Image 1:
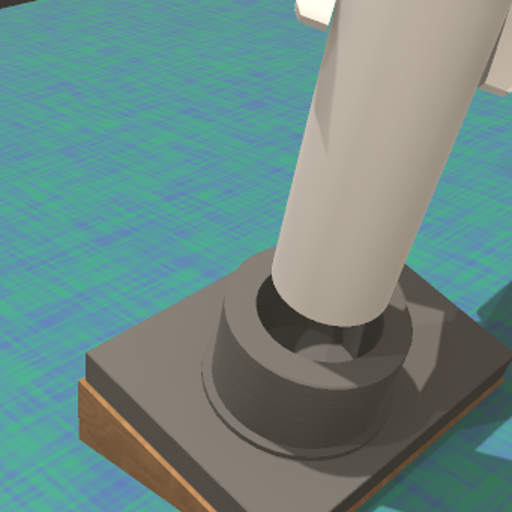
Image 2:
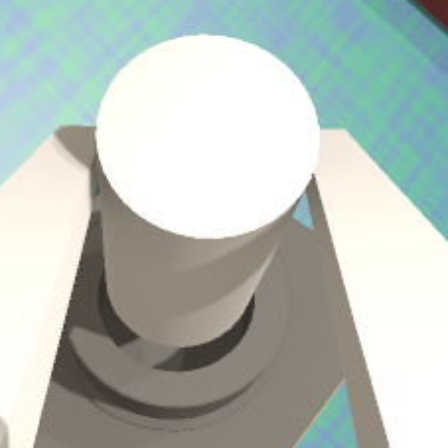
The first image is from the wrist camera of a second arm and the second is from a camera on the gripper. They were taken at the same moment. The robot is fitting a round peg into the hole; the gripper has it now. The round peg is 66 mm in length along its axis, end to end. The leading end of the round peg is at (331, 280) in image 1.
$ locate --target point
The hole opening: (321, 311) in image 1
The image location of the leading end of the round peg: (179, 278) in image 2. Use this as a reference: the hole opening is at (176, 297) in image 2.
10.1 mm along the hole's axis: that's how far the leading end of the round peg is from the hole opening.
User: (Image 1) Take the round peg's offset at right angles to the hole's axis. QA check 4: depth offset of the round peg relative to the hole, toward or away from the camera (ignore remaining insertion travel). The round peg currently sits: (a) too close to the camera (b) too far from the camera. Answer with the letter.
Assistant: a

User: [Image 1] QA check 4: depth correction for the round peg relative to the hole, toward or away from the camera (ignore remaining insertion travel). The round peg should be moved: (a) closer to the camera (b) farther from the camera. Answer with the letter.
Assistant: b
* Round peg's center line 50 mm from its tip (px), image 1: (409, 40)
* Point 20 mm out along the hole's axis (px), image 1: (344, 238)
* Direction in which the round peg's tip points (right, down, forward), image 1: [-0.26, 0.58, 0.77]
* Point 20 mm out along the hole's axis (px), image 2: (182, 269)
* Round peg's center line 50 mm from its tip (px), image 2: (199, 180)
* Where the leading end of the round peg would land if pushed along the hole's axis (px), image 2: (176, 291)
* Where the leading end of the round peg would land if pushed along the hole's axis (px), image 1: (320, 314)
